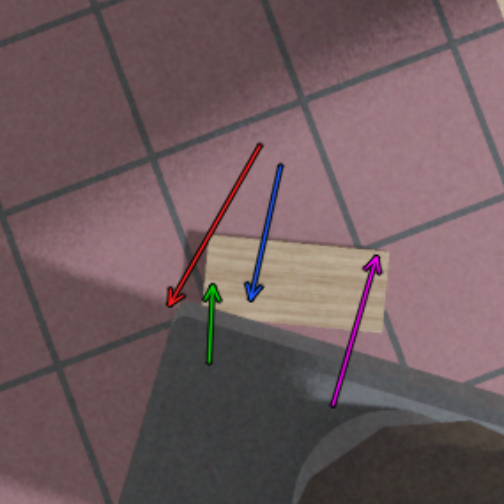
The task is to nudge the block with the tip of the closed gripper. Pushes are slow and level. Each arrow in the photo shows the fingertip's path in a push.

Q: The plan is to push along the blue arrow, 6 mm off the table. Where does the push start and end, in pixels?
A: From (280, 165) to (250, 298)

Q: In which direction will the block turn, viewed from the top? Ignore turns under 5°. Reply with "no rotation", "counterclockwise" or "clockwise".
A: counterclockwise
